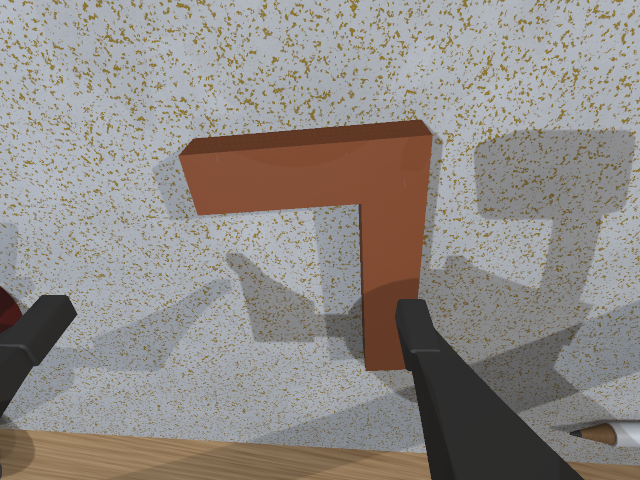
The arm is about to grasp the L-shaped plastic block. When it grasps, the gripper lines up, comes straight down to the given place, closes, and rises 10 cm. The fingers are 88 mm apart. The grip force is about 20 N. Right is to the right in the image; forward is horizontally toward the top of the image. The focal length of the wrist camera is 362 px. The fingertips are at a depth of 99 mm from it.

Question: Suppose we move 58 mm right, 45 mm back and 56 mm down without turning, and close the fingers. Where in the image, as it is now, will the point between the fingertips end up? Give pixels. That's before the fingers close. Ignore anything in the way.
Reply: [394, 289]

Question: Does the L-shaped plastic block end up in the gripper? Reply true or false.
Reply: true

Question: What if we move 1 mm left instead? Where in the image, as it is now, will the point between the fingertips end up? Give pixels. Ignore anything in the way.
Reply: [231, 306]

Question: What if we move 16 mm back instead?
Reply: [241, 343]

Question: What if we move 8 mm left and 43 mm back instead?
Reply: [229, 396]

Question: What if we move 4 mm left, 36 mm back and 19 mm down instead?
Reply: [246, 337]

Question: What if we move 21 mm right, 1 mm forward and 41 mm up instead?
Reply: [304, 467]

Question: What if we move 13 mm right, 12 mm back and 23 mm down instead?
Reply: [289, 283]

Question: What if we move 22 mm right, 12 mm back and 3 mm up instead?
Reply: [313, 345]

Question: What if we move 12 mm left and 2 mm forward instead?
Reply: [188, 301]
